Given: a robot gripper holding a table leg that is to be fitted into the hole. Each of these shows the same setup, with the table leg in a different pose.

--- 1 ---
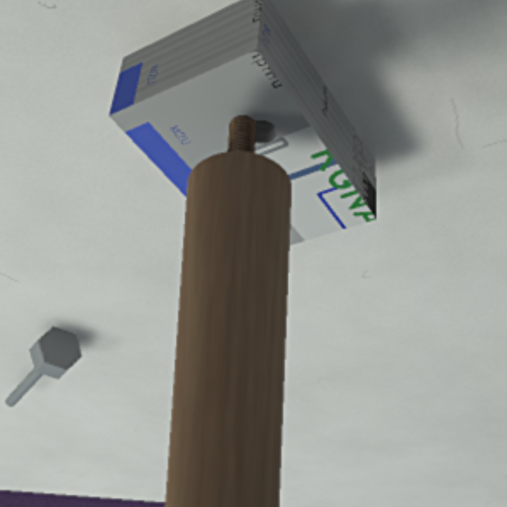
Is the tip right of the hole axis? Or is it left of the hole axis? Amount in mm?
4.2 mm left
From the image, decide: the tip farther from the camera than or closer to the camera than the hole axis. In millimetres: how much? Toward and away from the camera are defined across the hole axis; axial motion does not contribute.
2.4 mm closer
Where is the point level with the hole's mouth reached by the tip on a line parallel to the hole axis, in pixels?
(243, 122)
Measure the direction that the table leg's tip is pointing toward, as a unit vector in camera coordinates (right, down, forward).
[0.05, -0.83, 0.55]

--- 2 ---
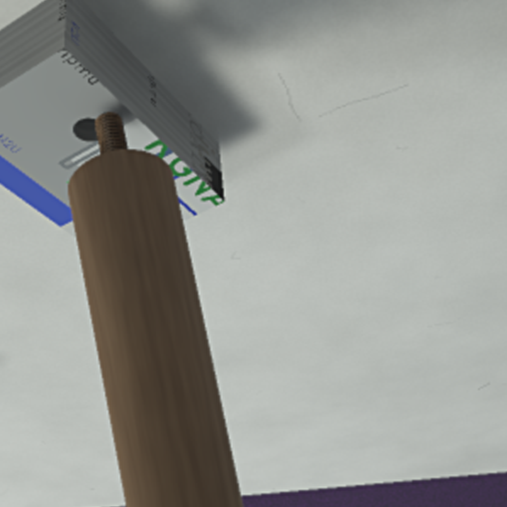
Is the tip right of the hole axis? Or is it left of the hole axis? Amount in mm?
4.0 mm right
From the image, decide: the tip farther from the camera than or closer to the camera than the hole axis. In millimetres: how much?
4.1 mm closer
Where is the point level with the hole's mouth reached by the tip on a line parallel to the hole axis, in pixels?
(108, 117)
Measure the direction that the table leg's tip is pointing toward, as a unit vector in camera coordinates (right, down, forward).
[-0.22, -0.83, 0.52]

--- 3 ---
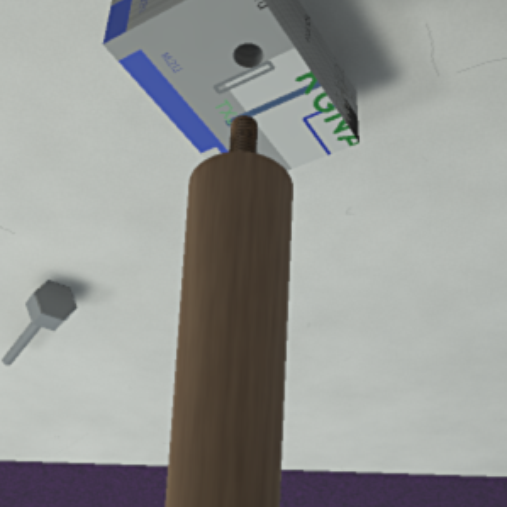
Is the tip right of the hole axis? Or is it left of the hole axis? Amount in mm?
0.0 mm
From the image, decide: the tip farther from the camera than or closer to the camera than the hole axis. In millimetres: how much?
0.4 mm farther
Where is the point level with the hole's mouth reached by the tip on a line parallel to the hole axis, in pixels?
(248, 56)
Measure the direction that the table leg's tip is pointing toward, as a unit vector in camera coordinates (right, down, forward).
[0.05, -0.83, 0.55]

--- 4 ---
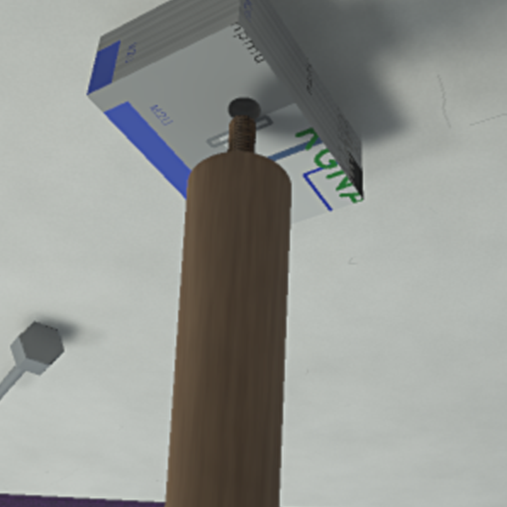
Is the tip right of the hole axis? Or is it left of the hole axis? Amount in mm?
0.0 mm
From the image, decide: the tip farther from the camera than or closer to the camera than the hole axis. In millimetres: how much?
3.7 mm farther
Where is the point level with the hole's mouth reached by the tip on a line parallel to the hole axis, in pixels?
(243, 122)
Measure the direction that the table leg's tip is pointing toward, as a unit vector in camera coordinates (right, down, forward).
[0.05, -0.83, 0.55]
